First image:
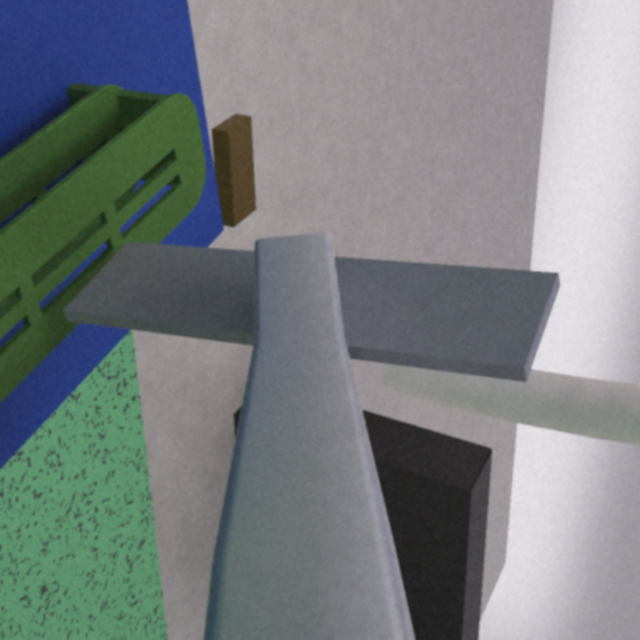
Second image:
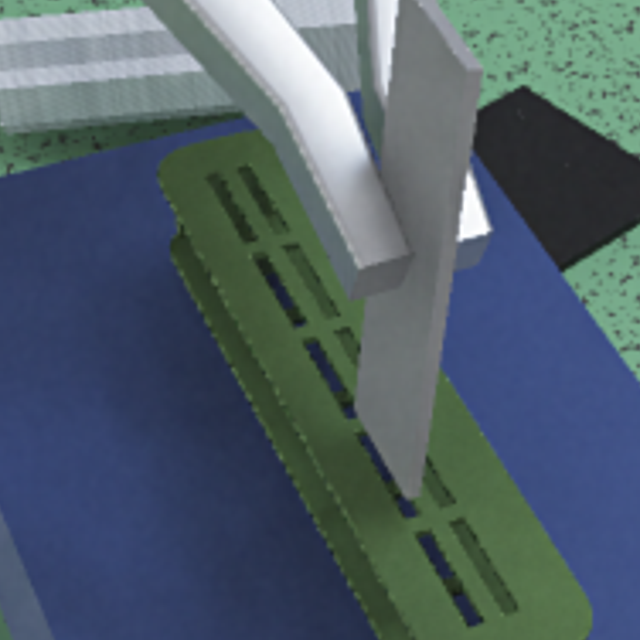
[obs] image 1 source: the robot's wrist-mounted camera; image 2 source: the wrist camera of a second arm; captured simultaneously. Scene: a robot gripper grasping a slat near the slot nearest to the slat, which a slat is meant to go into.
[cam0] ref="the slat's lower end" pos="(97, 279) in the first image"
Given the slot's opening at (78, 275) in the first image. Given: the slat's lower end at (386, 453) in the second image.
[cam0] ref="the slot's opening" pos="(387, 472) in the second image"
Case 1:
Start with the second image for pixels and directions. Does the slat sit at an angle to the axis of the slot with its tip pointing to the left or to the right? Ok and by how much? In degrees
7.8° left
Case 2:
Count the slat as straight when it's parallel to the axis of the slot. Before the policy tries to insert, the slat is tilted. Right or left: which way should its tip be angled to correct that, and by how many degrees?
Right, 7.8 degrees
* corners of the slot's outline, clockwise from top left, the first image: (39, 303), (110, 237), (113, 249), (43, 315)
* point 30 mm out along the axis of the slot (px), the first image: (213, 310)
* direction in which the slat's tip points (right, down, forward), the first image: [-0.84, -0.04, 0.55]
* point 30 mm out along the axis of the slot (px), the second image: (378, 335)
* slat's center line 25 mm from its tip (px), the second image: (400, 337)
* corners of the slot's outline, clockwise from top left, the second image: (354, 432), (370, 427), (421, 513), (405, 518)
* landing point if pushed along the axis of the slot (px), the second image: (387, 472)
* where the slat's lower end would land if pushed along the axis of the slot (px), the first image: (78, 274)
